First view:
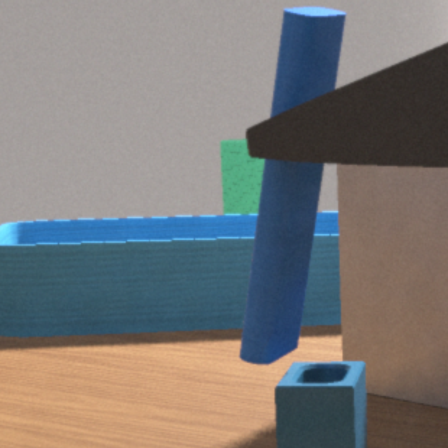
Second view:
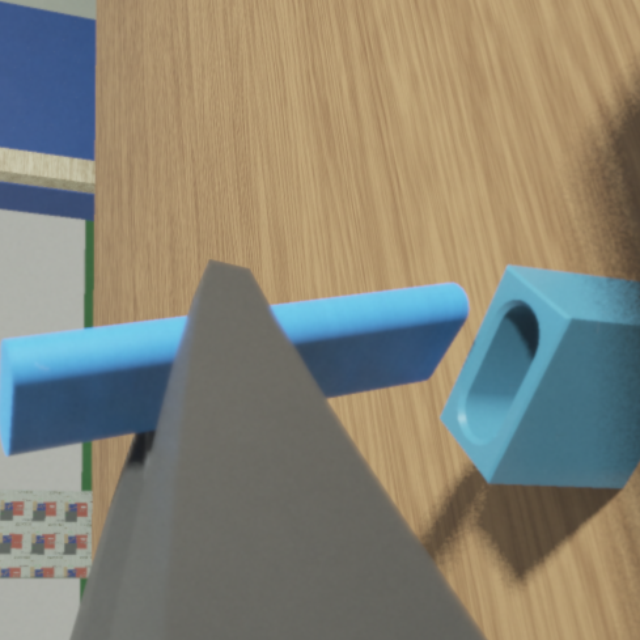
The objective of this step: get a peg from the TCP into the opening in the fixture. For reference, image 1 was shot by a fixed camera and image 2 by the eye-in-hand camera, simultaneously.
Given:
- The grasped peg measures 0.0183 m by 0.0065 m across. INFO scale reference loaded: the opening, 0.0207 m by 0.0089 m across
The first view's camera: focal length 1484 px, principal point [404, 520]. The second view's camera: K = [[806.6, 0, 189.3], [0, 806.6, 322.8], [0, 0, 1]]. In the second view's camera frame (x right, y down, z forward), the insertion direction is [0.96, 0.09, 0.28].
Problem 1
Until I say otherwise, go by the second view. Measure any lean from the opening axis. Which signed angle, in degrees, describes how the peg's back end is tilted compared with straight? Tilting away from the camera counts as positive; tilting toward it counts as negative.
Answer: -6°

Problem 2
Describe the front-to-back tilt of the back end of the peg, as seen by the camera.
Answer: Leaning toward the camera

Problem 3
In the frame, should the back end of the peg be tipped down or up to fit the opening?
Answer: up

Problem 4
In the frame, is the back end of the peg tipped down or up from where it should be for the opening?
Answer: down

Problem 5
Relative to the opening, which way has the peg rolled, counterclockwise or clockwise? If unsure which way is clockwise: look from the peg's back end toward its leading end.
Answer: Clockwise

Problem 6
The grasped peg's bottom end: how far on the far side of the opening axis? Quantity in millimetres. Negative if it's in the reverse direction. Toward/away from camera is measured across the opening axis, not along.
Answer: 8.8

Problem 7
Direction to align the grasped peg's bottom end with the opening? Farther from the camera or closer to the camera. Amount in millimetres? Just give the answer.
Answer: Closer, 8.8 mm
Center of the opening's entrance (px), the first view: [321, 373]
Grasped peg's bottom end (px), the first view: [269, 351]
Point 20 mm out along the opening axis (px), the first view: [318, 269]
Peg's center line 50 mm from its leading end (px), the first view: [305, 89]
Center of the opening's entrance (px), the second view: [495, 373]
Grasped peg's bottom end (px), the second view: [436, 333]
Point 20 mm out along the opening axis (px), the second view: [367, 363]
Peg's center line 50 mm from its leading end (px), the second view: [113, 383]
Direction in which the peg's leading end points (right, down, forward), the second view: [0.92, -0.12, 0.37]
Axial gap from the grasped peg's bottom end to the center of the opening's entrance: 4.3 mm
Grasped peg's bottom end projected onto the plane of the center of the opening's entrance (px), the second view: [461, 336]
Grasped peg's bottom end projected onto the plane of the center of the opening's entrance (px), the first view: [270, 373]

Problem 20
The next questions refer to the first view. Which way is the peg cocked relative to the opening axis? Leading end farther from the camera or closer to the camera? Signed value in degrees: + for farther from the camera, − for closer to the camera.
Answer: 9
